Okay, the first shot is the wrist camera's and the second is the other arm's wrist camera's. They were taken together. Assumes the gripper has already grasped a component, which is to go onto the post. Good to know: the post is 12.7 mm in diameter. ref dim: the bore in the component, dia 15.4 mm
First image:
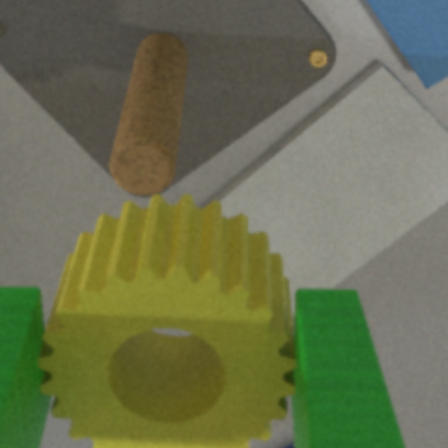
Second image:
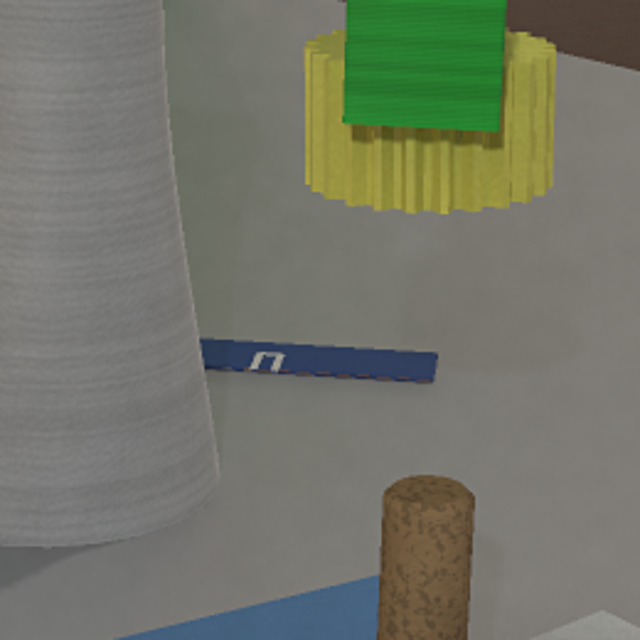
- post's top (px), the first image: (142, 169)
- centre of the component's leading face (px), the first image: (175, 293)
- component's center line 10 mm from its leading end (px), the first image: (171, 335)
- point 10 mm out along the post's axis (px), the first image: (137, 196)
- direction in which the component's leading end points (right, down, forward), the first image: [0.03, -0.40, 0.92]
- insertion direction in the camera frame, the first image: [0.02, -0.43, 0.90]
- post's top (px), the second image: (429, 489)
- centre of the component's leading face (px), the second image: (429, 180)
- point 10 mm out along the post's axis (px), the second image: (432, 421)
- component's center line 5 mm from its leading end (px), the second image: (429, 145)
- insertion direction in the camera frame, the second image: [-0.06, 0.97, 0.25]
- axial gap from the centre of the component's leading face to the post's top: 41.5 mm
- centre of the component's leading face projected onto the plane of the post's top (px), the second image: (415, 464)
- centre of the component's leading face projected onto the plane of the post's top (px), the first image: (188, 159)
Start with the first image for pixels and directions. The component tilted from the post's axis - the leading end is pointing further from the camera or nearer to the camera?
further
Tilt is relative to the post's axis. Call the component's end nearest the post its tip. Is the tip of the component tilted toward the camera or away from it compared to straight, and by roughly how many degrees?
Away from the camera, 2°
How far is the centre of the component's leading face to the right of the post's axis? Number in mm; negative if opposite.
8.4
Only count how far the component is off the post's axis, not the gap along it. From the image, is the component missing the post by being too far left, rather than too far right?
No
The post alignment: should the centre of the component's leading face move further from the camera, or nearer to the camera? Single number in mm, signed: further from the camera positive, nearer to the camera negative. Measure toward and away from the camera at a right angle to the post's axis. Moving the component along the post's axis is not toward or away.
3.4
